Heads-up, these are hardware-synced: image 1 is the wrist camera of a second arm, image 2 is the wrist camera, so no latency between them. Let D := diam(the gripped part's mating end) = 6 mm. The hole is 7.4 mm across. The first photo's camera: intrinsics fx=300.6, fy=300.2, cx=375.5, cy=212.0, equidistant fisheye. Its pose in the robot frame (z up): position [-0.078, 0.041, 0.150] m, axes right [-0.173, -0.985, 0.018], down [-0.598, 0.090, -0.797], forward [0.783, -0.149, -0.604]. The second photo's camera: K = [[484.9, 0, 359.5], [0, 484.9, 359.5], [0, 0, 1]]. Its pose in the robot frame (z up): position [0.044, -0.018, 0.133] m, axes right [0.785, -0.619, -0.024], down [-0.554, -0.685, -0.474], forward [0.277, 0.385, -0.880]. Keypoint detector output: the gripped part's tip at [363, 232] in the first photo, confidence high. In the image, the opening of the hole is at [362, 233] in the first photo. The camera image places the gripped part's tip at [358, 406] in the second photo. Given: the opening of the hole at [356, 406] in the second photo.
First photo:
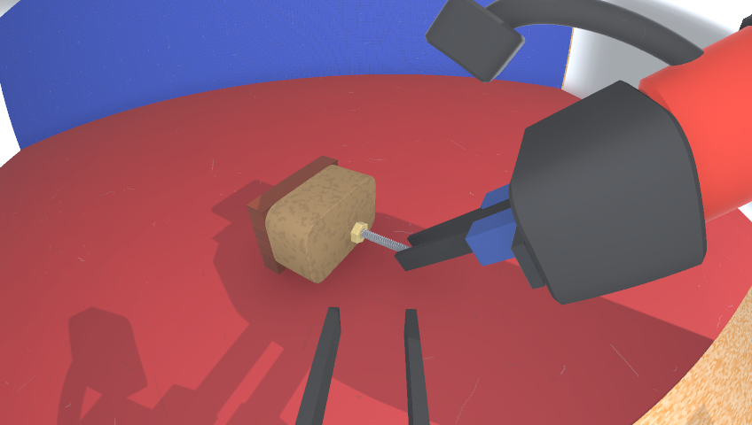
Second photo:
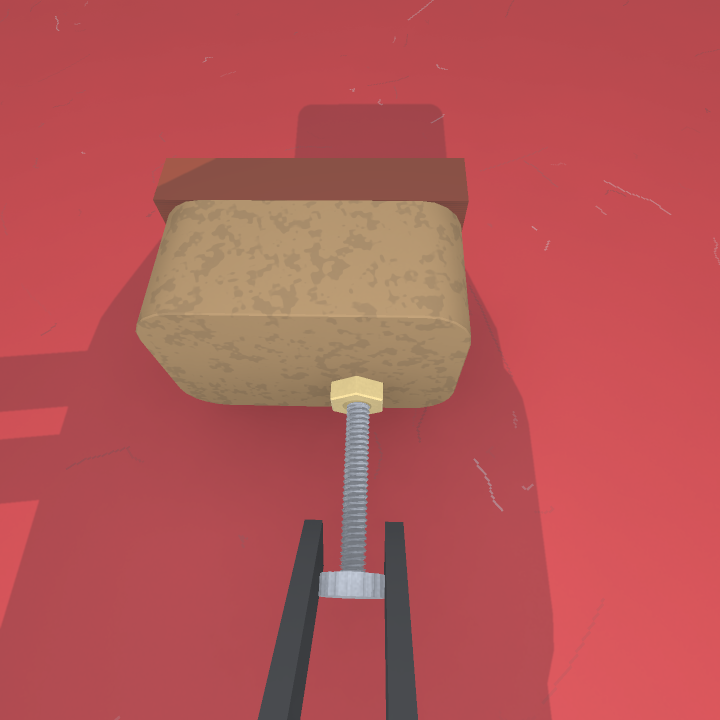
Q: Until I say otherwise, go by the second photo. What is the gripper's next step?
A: It's lined up and straight, so slide it straight in.
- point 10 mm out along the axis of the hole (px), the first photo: [375, 239]
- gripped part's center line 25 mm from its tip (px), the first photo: [396, 246]
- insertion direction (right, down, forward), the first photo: [-0.87, -0.31, 0.39]
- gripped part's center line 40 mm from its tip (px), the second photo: [352, 578]
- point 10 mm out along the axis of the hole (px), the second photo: [355, 443]
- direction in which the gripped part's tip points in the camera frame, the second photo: [0.03, -0.88, 0.47]
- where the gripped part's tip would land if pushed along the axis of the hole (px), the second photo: [358, 405]
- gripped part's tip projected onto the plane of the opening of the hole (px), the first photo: [362, 232]
